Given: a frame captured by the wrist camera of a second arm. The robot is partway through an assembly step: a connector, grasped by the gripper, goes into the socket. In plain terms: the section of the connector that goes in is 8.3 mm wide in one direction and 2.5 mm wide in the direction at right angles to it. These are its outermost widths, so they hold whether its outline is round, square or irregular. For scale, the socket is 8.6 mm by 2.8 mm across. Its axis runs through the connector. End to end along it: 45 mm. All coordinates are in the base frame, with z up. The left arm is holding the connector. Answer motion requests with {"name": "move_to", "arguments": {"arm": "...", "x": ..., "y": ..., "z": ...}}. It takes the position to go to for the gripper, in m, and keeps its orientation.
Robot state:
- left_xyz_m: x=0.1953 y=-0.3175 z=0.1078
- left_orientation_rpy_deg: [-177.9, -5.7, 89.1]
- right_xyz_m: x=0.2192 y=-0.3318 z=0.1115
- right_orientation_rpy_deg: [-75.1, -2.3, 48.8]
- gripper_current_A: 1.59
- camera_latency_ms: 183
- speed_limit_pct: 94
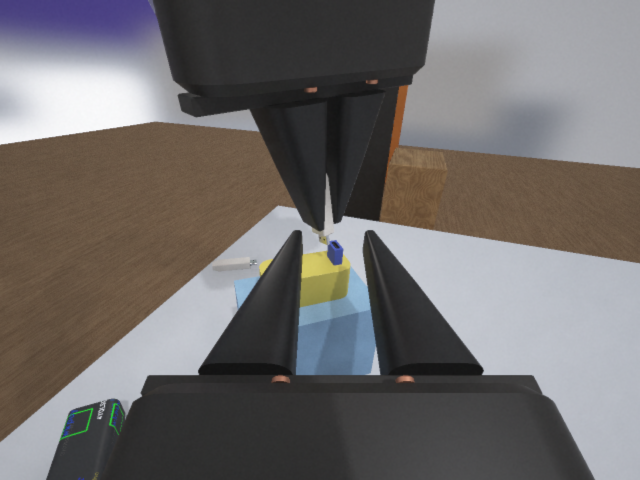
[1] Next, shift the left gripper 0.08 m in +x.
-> {"name": "move_to", "arguments": {"arm": "left", "x": 0.2753, "y": -0.3175, "z": 0.1078}}

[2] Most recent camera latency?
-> 183 ms

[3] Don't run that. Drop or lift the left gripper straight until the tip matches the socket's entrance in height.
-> {"name": "move_to", "arguments": {"arm": "left", "x": 0.1953, "y": -0.3175, "z": 0.1052}}
